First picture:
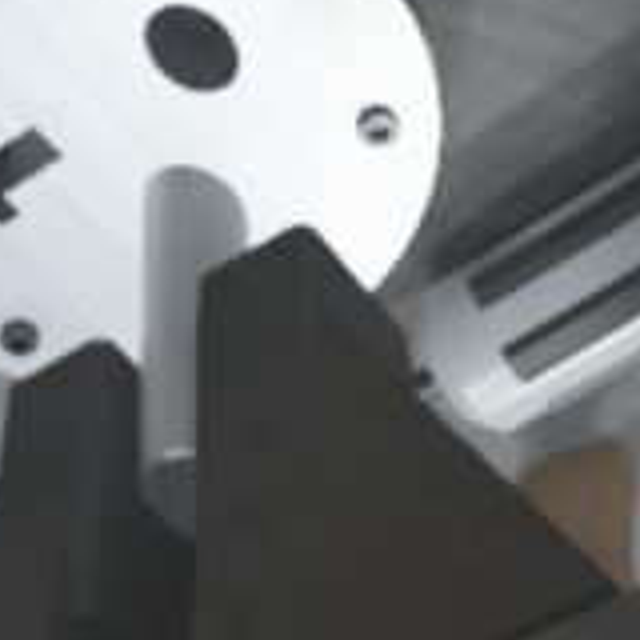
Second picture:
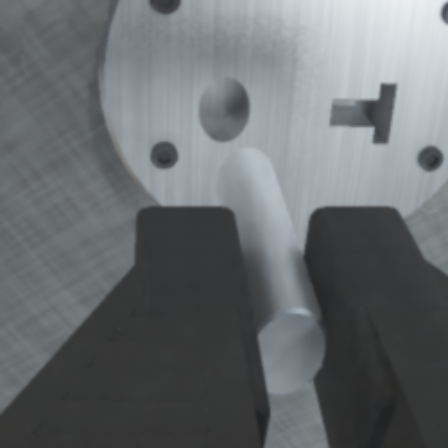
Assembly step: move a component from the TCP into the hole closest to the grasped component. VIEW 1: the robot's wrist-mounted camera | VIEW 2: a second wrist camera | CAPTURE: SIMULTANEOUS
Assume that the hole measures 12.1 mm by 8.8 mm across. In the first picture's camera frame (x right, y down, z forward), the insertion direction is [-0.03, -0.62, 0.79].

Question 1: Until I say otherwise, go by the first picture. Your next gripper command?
It's lined up and straight, so slide it straight in.

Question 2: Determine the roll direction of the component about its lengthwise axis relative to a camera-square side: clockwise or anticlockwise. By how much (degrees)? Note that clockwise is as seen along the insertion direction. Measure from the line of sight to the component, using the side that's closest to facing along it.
35° anticlockwise

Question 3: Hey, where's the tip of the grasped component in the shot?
[196, 208]

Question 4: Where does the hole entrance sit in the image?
[192, 49]

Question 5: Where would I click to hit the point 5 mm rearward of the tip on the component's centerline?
[197, 244]

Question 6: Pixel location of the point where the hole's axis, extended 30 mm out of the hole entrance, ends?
[199, 232]

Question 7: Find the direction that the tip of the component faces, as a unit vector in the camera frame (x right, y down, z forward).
[-0.02, -0.61, 0.79]

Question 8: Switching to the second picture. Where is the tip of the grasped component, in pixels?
[245, 183]

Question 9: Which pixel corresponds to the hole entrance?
[224, 110]

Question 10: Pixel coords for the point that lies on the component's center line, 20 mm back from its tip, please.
[266, 269]

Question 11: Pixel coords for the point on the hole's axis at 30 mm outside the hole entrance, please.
[246, 194]

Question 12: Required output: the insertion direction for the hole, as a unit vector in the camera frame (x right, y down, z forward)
[0.00, -0.50, 0.86]

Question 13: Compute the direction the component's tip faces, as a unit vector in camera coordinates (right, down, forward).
[0.00, -0.51, 0.86]

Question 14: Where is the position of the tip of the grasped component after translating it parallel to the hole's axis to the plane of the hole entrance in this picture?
[225, 110]

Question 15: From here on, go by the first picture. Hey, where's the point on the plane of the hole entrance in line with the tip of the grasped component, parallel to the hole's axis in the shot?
[190, 49]
